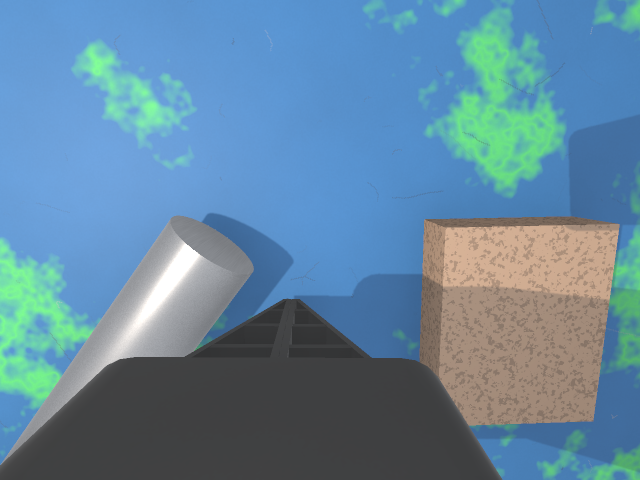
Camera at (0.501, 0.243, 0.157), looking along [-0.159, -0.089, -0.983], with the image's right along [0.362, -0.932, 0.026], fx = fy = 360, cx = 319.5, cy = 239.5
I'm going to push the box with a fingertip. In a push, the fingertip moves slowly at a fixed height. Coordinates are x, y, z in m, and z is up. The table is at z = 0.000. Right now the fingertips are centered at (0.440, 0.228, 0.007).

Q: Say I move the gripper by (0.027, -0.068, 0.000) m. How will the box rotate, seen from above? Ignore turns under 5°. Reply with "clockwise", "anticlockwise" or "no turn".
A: no turn
